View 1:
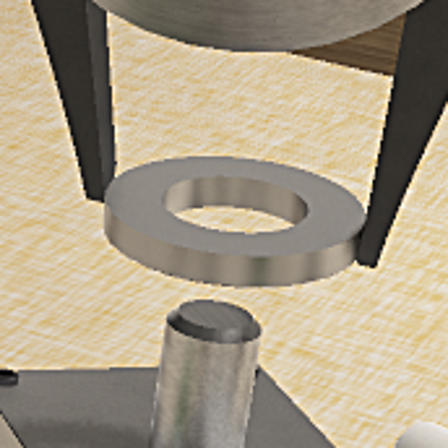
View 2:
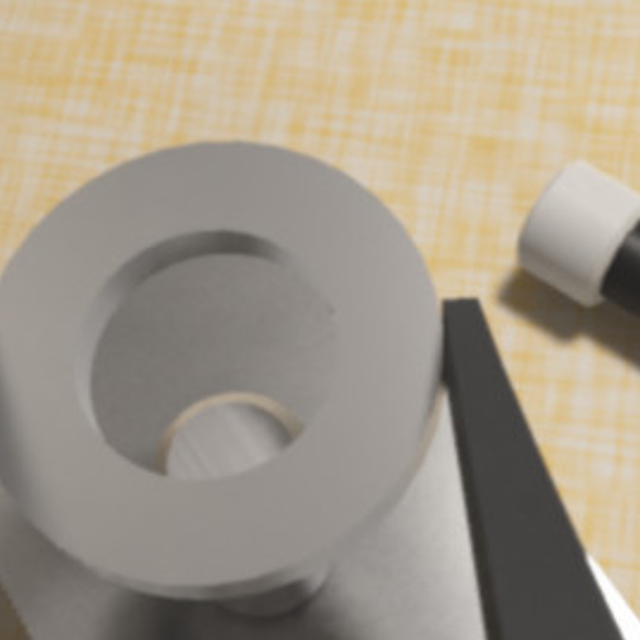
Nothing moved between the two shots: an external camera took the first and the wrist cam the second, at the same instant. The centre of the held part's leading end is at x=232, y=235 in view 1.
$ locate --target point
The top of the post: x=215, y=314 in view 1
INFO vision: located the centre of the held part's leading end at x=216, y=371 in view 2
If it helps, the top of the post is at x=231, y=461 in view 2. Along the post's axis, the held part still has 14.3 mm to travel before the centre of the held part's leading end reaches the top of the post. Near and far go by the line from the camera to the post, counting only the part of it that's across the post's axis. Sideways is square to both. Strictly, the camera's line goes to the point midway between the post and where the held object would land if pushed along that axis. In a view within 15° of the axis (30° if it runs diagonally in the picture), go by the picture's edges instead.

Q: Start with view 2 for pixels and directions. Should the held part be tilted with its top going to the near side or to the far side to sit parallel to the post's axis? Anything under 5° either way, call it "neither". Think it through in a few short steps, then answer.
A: Lower end at x=216, y=371
10 mm back along its center line: x=198, y=337
If it were straight, that would be at x=202, y=331
The difference has a component of 3.6 px to the near side
At about 8.84 px/mm, that's 3.6 / 8.84 = 0.4 mm
Its top leans asin(0.4 / 10) = 2° that way, so its lower end points to the far side
=> neither
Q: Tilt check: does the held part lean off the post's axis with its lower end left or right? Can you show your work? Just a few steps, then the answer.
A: Lower end at x=216, y=371
10 mm back along its center line: x=198, y=337
If it were straight, that would be at x=202, y=331
The difference has a component of 6.0 px left
At about 9.95 px/mm, that's 6.0 / 9.95 = 0.6 mm
Its top leans asin(0.6 / 10) = 3° that way, so its lower end points right
=> Right
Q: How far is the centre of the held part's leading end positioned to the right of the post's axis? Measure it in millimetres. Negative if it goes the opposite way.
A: 1.8
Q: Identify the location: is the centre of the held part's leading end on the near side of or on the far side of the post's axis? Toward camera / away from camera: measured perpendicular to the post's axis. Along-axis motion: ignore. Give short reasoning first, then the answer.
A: View 2: lower end at x=216, y=371, post at x=231, y=461
View 1: lower end at x=232, y=235, post at x=215, y=314
Let g be the gap along the axis, d the offset away from view 2's camera, and s the offset to the right in view 2
s ≈ 1.8 mm
In view 2 it looks 9.4 mm out along the axis: 0.38 g + 0.93 d - 0.01 s = 9.4
In view 1 it looks 15.0 mm out along the axis: 0.93 g + 0.35 d + 0.08 s = 15.0
Solving: g = 14.4 mm, d = 4.3 mm
=> Far side
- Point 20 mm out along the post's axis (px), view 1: x=230, y=213
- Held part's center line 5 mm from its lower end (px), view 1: x=234, y=209
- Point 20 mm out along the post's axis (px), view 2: x=205, y=391
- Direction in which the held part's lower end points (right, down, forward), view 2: [0.10, 0.39, 0.91]
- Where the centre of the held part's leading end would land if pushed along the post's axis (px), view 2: x=234, y=422
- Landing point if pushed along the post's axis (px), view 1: x=221, y=306
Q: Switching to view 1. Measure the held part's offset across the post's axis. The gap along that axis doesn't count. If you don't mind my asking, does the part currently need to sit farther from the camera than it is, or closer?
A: closer
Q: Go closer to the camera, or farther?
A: Closer.
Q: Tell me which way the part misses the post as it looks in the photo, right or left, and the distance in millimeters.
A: Right, 0.9 millimeters
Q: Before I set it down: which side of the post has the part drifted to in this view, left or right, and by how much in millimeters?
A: Right, 0.9 millimeters
